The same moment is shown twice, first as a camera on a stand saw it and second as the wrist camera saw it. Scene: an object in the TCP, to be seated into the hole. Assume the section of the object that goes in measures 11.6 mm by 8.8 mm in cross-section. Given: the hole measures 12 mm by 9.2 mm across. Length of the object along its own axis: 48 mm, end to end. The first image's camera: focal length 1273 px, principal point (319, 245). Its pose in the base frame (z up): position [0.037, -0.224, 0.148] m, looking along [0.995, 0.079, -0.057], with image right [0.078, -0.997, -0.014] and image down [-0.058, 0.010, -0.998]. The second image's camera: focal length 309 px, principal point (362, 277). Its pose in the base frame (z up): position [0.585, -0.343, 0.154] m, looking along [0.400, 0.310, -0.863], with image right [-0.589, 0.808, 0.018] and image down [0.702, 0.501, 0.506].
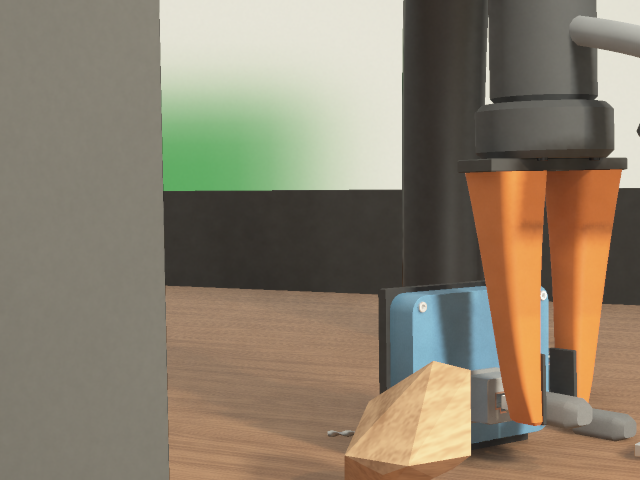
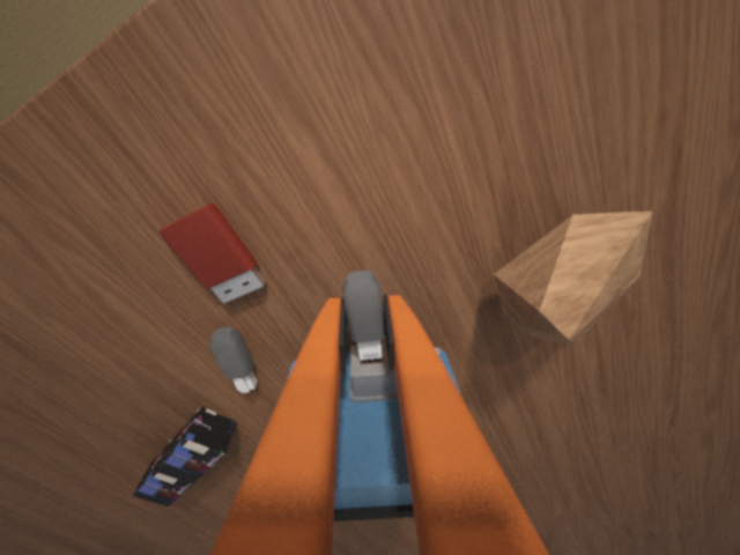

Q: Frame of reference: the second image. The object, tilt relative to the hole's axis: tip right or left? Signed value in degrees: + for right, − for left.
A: 2
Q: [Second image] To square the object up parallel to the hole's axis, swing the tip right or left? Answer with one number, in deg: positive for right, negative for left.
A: -2
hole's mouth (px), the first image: (504, 399)
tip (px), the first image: (509, 400)
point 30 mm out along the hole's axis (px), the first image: (548, 408)
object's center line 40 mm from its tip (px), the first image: (571, 412)
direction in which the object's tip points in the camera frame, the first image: [-0.63, -0.05, 0.78]
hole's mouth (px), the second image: (372, 357)
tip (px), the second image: (371, 354)
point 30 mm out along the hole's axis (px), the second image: (368, 312)
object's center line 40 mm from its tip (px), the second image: (361, 291)
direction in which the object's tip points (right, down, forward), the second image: [0.13, 0.86, 0.49]
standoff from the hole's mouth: 2 mm
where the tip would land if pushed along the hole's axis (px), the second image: (371, 357)
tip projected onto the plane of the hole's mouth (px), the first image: (505, 399)
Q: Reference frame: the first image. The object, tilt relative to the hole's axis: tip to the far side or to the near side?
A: near side
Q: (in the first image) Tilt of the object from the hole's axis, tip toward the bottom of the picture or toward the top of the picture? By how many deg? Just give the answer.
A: 0 deg
